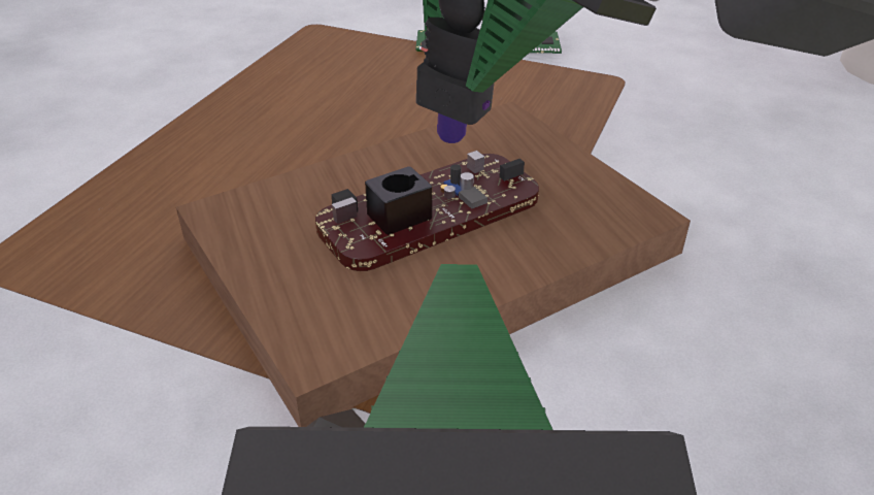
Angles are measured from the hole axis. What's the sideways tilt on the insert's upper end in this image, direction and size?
Right, 3°
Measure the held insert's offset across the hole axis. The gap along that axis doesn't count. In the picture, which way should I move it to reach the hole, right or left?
left
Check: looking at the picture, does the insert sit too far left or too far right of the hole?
Too far right
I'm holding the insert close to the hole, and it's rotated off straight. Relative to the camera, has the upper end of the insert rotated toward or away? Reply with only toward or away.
toward
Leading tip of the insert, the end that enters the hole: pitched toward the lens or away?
Away
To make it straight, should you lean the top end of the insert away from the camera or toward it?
away
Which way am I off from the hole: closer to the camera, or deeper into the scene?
Deeper into the scene.
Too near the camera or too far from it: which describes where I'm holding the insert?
Too far from it.
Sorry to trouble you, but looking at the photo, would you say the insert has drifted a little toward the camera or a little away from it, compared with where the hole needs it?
away
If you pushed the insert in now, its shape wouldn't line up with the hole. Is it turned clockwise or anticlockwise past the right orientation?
It's turned anticlockwise past it.
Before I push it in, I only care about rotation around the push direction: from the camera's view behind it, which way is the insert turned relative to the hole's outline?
Counterclockwise
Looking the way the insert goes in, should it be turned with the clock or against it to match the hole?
With it
